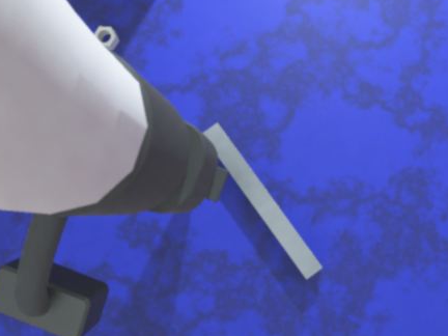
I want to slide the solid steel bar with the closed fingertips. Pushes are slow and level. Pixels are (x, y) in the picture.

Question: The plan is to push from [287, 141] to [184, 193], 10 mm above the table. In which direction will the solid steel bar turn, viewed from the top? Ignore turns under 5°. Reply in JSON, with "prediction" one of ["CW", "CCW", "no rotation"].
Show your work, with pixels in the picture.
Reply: In the picture, it goes mostly left.
The center of mass is at [261, 200].
The push's line passes above the center of mass.
Pushing left, above the center of mass, turns it counterclockwise.
Answer: {"prediction": "CCW"}
